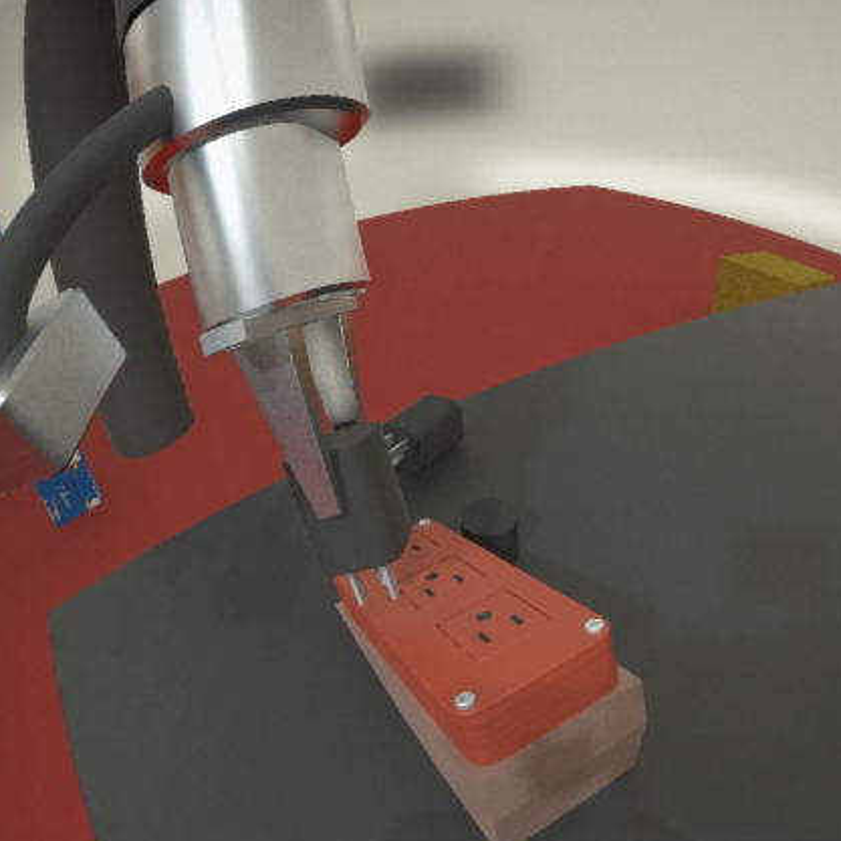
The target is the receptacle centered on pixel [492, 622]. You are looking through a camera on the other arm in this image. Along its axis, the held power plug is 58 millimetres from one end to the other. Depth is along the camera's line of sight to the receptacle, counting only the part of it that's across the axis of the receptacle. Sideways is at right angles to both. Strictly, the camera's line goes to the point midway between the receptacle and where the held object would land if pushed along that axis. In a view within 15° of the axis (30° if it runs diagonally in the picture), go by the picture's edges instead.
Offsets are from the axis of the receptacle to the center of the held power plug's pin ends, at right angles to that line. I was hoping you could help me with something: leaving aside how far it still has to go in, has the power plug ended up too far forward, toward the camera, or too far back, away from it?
back
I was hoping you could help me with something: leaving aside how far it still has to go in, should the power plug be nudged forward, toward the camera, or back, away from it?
forward
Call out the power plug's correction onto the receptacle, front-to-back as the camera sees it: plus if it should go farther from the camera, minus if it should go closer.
-31.0 mm
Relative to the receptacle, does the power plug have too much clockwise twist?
Yes.
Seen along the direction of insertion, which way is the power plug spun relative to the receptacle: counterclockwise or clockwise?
It's spun clockwise.
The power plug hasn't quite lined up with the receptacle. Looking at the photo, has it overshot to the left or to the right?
It has overshot to the left.
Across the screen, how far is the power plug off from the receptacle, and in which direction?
32.1 mm to the left
